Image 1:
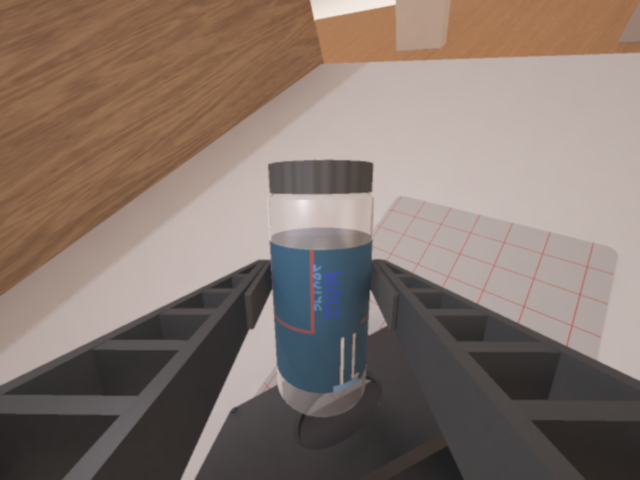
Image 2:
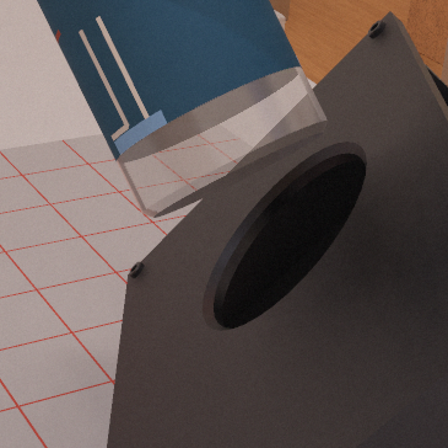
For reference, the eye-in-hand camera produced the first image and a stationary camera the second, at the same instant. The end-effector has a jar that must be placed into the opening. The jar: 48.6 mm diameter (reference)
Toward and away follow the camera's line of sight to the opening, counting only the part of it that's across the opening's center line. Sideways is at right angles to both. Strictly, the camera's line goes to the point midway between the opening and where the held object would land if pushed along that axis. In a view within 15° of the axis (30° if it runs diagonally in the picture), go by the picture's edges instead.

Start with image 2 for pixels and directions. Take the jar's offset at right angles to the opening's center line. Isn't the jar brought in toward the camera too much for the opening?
Yes

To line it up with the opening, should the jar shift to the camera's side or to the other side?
the other side

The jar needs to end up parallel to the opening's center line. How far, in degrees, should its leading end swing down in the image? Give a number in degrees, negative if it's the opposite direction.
-24

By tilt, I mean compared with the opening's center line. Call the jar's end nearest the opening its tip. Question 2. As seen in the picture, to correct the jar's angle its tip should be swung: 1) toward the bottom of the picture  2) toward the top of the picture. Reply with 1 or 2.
2

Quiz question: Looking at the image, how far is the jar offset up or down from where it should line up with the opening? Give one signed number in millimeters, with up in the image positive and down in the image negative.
+4.2 mm

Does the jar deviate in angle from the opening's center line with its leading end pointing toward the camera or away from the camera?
Toward
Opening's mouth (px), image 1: (336, 403)
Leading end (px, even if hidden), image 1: (321, 379)
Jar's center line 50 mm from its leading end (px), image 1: (321, 298)
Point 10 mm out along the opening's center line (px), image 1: (328, 387)
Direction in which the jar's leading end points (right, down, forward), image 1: [0.01, 0.97, 0.25]
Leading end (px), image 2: (238, 175)
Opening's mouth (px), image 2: (280, 234)
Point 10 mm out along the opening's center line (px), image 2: (250, 209)
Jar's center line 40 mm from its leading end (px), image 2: (163, 22)
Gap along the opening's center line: 18.4 mm
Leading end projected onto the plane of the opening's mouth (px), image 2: (294, 222)
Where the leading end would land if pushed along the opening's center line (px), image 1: (336, 408)
